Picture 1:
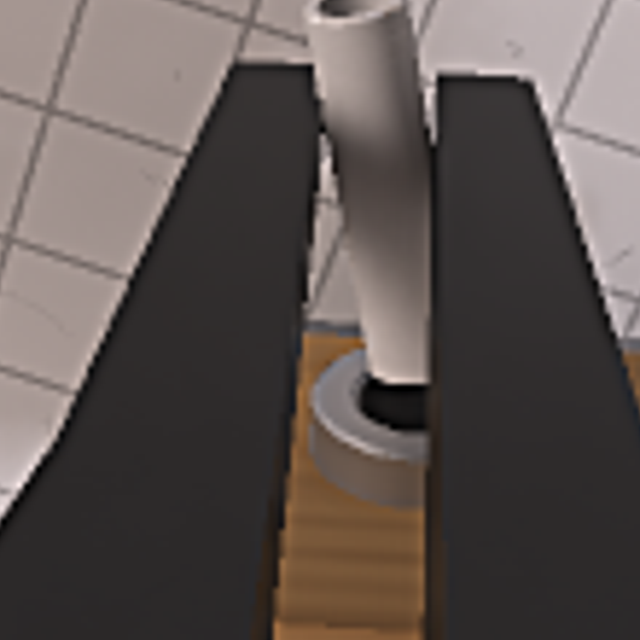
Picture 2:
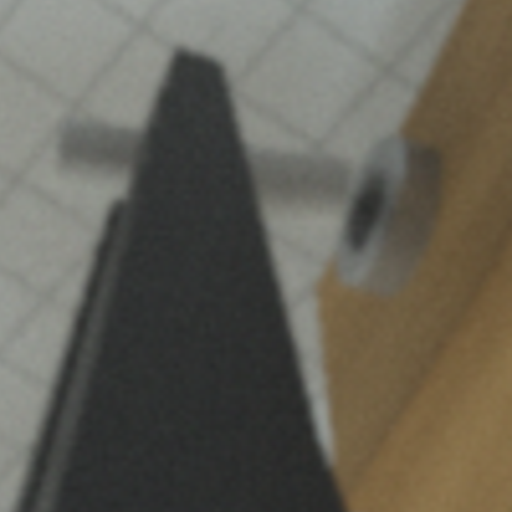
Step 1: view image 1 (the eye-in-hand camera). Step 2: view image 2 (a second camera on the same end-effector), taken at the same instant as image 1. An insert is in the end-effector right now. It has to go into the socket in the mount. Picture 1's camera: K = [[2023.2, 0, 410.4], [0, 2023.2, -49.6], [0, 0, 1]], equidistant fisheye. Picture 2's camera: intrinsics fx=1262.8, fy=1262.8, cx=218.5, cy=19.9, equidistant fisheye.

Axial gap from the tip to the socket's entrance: 2.3 mm
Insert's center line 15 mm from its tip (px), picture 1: (386, 180)
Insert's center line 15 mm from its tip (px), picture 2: (195, 173)

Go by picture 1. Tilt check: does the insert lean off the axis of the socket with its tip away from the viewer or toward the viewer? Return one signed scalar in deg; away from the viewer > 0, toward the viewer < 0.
-1

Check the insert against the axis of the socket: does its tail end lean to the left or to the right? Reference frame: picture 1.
Left
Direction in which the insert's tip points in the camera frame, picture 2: [0.99, 0.15, 0.04]
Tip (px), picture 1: (417, 358)
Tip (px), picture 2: (342, 195)
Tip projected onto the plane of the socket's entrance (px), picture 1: (415, 384)
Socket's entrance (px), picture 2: (365, 208)
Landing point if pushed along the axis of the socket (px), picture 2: (363, 202)
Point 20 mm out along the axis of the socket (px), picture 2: (178, 146)

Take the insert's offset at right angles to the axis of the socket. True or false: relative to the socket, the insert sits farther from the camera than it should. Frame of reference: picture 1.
True

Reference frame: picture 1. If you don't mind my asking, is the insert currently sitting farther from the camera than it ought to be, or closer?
farther
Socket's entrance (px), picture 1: (418, 395)
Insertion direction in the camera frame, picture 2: [0.93, 0.33, 0.15]
